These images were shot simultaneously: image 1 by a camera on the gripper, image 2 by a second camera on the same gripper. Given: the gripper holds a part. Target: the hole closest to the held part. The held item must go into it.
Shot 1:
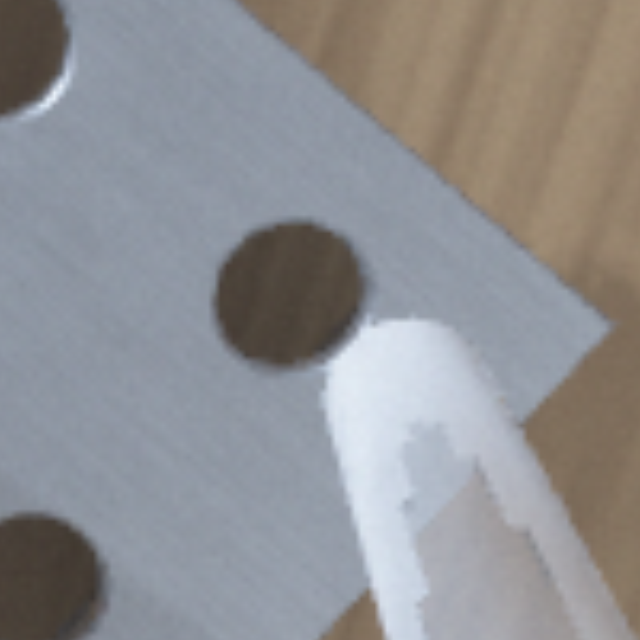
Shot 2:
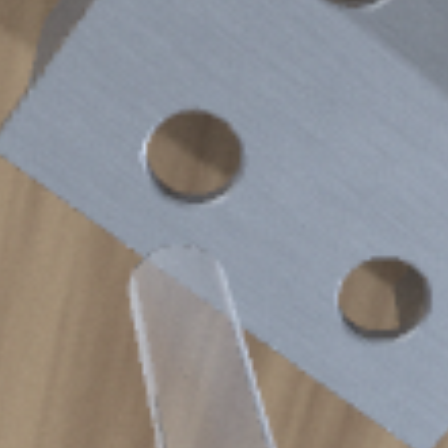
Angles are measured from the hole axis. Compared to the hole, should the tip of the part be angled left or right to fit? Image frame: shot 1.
Left.
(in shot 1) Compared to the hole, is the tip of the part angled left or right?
Right.
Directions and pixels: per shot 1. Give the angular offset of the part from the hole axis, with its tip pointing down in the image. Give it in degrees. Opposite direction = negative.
0
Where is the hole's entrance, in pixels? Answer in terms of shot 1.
(293, 298)
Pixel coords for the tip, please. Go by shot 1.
(406, 395)
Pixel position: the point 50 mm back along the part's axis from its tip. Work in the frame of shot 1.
(485, 591)
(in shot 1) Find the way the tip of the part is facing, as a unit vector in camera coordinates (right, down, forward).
[0.18, -0.22, 0.96]
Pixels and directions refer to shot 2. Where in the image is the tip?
(177, 286)
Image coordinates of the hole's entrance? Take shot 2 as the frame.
(193, 159)
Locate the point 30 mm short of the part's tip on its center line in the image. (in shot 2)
(205, 406)
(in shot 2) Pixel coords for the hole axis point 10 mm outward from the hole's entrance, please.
(192, 188)
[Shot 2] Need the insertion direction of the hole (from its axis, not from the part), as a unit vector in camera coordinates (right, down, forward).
[-0.03, -0.62, 0.78]
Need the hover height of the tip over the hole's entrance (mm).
39 mm
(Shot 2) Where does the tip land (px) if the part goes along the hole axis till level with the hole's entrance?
(184, 161)
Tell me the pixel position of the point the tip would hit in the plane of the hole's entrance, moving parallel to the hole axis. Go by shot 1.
(308, 296)
